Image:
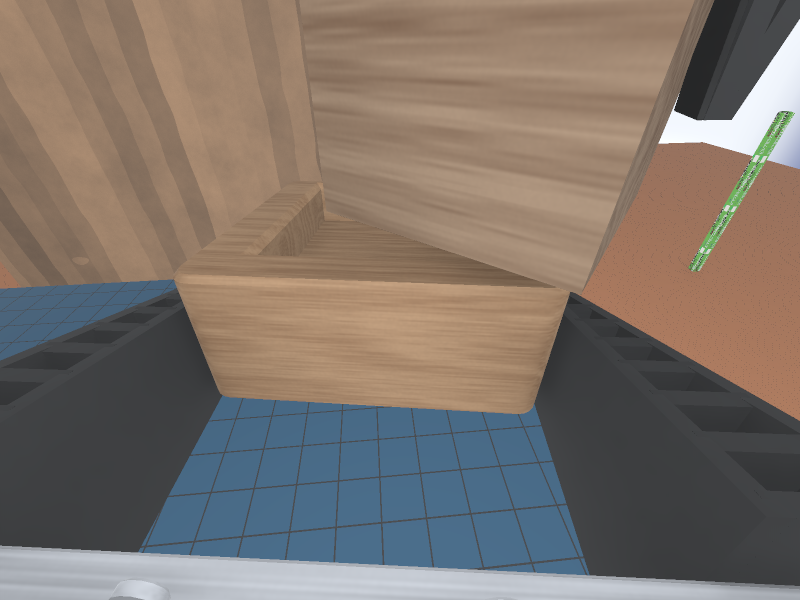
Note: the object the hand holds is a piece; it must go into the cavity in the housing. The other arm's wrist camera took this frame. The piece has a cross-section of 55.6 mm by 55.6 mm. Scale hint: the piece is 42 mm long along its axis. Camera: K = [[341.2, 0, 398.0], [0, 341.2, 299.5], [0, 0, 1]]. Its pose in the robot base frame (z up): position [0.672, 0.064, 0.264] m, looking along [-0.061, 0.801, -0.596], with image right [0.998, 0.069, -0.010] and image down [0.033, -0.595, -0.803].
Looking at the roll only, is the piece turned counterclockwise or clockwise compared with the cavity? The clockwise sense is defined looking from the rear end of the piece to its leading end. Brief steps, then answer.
Across its leading end, its midline runs from [398, 181] to [615, 232]
Matched to the cavity, that would run from [376, 200] to [607, 206]
So it's rolled about 33° clockwise
=> Clockwise

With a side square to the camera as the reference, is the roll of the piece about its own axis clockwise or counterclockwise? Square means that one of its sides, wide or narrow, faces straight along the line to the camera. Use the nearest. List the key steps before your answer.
Across its leading end, its midline runs from [398, 181] to [615, 232]
Square to the camera, that would run from [381, 192] to [614, 214]
So it's rolled about 22° clockwise
=> Clockwise

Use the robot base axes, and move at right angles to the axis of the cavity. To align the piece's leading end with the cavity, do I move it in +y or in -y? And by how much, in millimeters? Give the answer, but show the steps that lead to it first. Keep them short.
Move right ≈ -24.9 mm, along [1.00, -0.05, -0.01]
Move away from the camera ≈ 9.3 mm, along [0.05, 1.00, -0.07]
y: -24.9 × -0.05 + 9.3 × 1.0 = 10.5 mm
=> +y, 10.5 mm

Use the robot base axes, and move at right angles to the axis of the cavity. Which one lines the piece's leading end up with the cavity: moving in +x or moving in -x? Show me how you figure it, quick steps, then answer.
Move right ≈ -24.9 mm, along [1.00, -0.05, -0.01]
Move away from the camera ≈ 9.3 mm, along [0.05, 1.00, -0.07]
x: -24.9 × 1.0 + 9.3 × 0.05 = -24.4 mm
=> -x

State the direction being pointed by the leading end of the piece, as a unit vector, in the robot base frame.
[-0.01, -0.01, -1.00]

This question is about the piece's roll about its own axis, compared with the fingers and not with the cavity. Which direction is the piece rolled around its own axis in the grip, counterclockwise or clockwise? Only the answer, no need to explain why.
Clockwise

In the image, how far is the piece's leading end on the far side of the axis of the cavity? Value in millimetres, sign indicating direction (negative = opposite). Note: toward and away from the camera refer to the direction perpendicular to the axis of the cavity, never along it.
-9.3

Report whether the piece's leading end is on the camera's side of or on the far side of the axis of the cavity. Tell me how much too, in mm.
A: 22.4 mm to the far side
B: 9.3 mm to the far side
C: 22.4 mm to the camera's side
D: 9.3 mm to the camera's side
D

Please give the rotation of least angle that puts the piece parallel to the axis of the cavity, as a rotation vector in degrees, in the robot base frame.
[-3, 0, 0]

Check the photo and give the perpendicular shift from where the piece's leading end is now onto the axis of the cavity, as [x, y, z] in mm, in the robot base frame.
[-24.4, 10.5, -0.5]

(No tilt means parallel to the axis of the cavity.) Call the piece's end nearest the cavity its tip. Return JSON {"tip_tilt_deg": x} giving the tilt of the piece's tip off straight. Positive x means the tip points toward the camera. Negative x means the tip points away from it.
{"tip_tilt_deg": -3}

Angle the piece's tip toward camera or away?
toward
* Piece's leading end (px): [489, 203]
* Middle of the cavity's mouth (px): [393, 212]
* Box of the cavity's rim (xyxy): [252, 184, 519, 260]
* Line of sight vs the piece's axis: 70°
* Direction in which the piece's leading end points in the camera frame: [0.00, 0.81, 0.59]
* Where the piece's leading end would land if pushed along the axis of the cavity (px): [486, 227]
